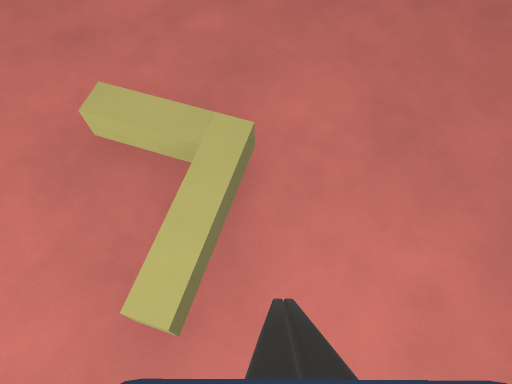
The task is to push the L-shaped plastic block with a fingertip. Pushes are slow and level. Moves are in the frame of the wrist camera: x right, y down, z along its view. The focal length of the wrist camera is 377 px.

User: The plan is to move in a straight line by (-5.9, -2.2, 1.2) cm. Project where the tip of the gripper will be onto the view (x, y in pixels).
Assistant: (157, 251)

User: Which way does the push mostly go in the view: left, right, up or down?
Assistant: left

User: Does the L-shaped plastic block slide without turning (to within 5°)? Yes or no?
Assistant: No

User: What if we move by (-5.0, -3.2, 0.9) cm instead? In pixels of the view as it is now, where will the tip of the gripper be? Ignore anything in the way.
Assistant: (174, 232)

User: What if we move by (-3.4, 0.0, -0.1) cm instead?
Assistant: (206, 306)

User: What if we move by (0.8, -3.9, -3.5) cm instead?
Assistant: (311, 225)
